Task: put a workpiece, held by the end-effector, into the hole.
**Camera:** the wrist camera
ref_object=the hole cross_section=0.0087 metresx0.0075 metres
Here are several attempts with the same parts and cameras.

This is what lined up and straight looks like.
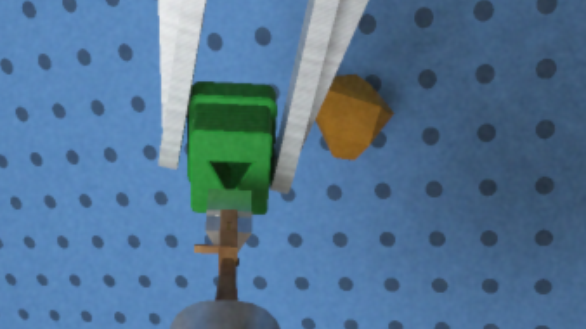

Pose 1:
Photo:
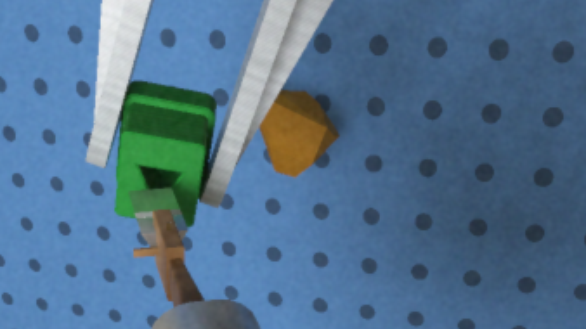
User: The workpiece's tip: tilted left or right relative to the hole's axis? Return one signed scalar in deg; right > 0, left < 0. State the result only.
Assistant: -14

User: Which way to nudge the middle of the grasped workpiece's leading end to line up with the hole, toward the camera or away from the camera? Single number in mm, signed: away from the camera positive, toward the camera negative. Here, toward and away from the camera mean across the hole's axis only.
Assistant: -1.3

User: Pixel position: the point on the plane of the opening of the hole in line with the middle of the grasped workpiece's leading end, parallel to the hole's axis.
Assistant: [152, 187]

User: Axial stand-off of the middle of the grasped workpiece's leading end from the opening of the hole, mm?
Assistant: 5.8 mm
